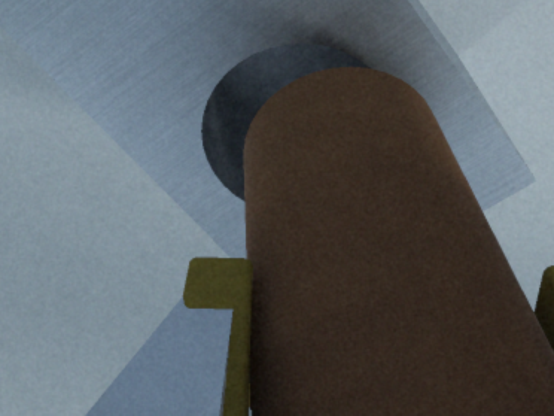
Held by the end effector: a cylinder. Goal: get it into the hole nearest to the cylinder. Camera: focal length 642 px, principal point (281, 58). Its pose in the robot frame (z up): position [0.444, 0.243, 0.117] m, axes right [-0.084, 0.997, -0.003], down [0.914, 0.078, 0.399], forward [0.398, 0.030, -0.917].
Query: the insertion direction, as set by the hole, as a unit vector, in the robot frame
[0.00, 0.00, -1.00]

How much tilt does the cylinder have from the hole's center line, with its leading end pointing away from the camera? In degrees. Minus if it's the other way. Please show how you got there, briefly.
Leading end at (339, 143)
30 mm back along its center line: (389, 344)
If it were straight, that would be at (366, 325)
The difference has a component of 22.7 px away from the camera
At about 8.57 px/mm, that's 22.7 / 8.57 = 2.6 mm
Its back end leans asin(2.6 / 30) = 5° that way, so its leading end points toward the camera
Answer: -5

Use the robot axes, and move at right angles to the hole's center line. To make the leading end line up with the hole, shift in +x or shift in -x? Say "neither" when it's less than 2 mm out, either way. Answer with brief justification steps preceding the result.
Move right ≈ -4.9 mm, along [-0.19, 0.98, 0.00]
Move away from the camera ≈ -0.2 mm, along [0.98, 0.19, 0.00]
x: -4.9 × -0.19 + -0.2 × 0.98 = 0.7 mm
Answer: neither

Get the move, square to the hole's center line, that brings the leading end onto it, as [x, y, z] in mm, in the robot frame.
[0.7, -4.9, 0.0]

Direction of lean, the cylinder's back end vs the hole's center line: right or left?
right

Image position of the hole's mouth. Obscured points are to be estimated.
(300, 135)

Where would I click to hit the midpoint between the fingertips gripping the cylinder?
(390, 322)

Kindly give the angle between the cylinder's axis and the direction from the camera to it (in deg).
37

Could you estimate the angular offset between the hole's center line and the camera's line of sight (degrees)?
30

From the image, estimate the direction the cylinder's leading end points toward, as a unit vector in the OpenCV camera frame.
[-0.07, -0.47, 0.88]

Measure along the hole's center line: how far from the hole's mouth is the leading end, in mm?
2.5 mm

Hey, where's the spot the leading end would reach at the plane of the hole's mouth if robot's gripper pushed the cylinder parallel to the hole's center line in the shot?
(337, 133)

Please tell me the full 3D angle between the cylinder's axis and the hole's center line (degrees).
6
